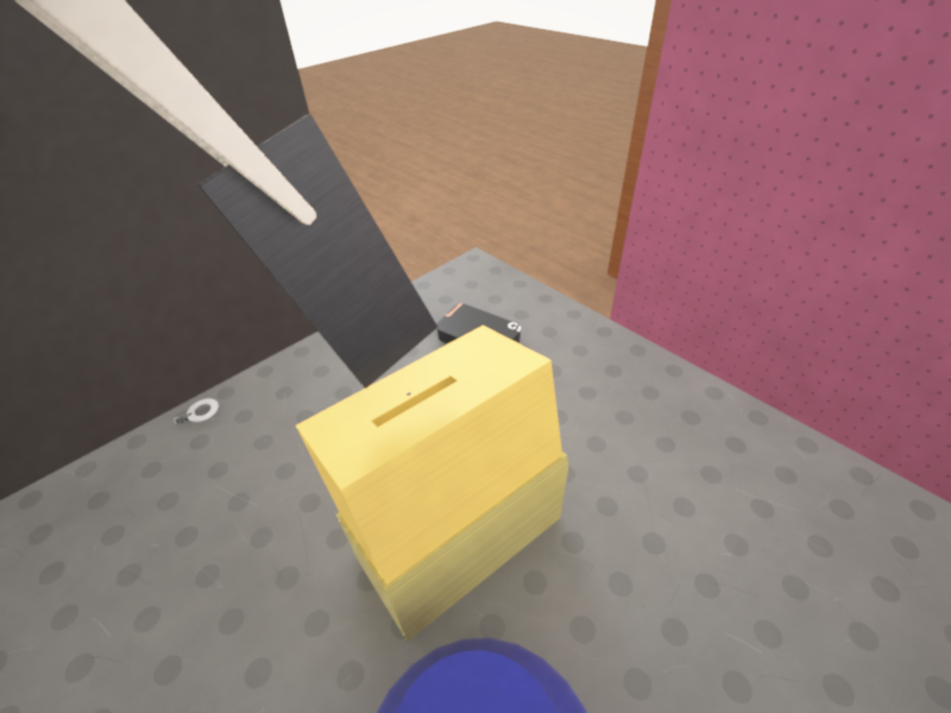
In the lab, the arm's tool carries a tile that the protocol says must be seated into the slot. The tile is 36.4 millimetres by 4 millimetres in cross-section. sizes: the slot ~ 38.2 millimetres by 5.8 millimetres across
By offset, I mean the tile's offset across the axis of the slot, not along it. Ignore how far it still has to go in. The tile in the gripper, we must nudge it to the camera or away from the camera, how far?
To the camera, 2.2 mm.
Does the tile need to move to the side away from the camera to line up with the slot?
No
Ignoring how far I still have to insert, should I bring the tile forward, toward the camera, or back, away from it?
I should bring it forward.
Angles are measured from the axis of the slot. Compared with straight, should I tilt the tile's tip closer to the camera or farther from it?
Closer to the camera.
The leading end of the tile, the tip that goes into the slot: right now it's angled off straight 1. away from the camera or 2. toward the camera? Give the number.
1
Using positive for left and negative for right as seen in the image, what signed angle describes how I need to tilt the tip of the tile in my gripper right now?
14°
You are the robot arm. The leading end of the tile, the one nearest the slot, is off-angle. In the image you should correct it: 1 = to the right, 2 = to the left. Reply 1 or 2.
2
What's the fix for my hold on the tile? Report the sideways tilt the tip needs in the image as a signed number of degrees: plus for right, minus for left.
-14°
